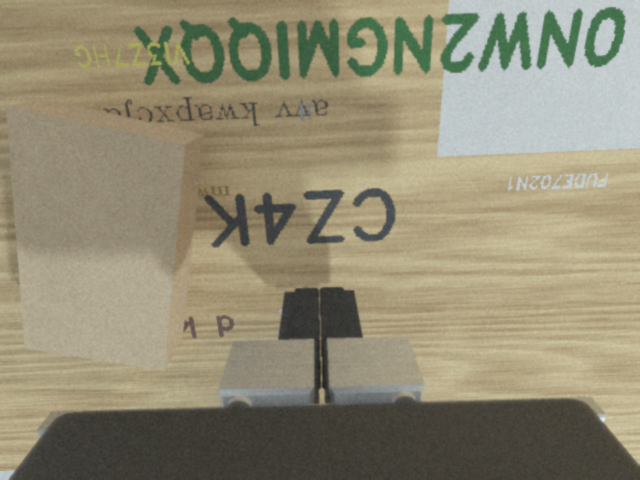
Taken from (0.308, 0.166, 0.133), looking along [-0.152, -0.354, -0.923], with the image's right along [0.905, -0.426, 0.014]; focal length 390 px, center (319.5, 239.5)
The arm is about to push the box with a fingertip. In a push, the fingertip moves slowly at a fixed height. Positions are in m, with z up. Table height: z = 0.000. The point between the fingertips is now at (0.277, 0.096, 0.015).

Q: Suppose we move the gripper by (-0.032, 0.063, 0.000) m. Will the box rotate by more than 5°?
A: Yes

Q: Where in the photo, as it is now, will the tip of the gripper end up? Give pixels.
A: (139, 194)

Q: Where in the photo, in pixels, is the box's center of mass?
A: (112, 243)

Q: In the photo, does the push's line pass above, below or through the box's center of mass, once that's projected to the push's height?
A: Above it

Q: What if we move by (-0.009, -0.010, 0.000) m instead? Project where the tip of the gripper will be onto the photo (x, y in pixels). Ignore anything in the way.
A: (309, 340)

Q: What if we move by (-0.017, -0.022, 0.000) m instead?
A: (303, 373)
